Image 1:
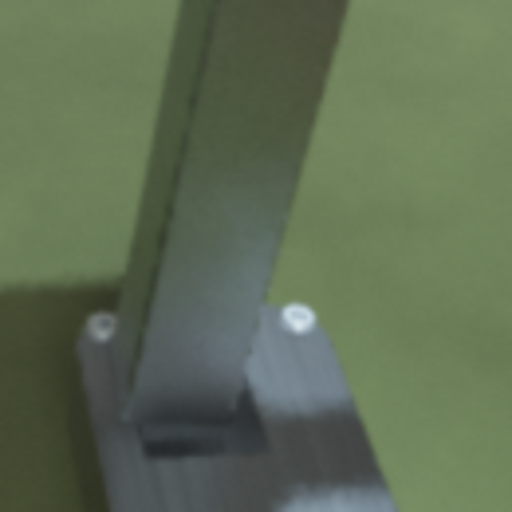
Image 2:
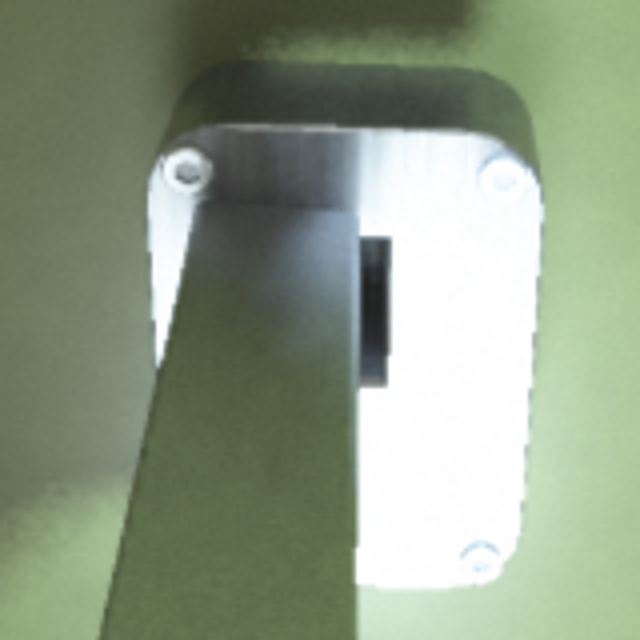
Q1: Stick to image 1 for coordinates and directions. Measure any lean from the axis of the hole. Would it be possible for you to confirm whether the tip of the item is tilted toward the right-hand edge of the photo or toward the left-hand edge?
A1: It is tilted toward the left-hand edge.

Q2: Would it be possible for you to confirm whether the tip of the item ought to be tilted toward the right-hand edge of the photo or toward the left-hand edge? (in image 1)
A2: It ought to be tilted toward the right-hand edge.

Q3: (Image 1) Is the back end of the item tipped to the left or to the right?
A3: right

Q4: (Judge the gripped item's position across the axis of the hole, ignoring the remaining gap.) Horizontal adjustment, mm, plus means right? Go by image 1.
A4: 5 mm

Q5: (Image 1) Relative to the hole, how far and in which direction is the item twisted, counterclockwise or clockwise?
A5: It's twisted 4° clockwise.

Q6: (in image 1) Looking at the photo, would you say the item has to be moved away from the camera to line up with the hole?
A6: No

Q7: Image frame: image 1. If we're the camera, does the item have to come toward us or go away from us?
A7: toward us
